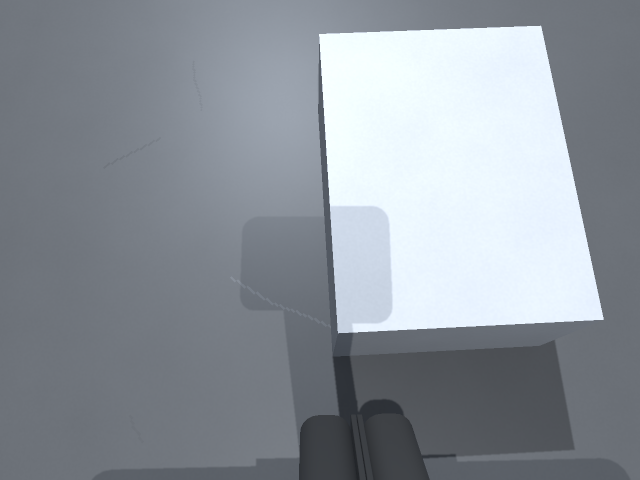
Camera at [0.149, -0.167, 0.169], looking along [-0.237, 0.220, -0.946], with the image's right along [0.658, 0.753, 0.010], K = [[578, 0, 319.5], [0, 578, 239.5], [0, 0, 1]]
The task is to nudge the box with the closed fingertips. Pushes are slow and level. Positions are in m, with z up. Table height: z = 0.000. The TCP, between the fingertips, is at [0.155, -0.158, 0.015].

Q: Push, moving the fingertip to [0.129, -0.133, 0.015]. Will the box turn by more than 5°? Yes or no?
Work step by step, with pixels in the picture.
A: The push goes from [356, 431] to [360, 293].
In the picture, it goes mostly up.
The center of mass is at [433, 196]. Projected to the push's height, it's at [430, 203].
The push's line passes left of the center of mass.
Pushing up, left of the center of mass, turns it clockwise.
Answer: Yes

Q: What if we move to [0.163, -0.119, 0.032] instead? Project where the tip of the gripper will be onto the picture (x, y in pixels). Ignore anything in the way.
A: [503, 342]

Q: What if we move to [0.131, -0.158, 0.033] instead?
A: [290, 348]
